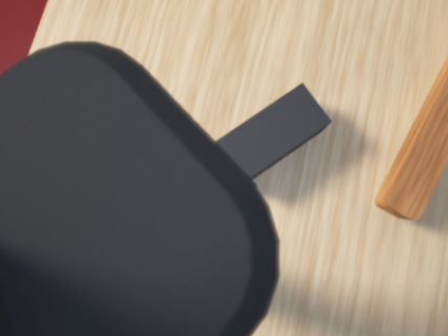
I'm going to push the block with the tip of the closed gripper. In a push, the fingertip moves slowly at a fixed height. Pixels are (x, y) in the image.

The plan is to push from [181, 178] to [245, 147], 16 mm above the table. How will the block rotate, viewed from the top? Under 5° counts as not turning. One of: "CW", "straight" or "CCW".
straight
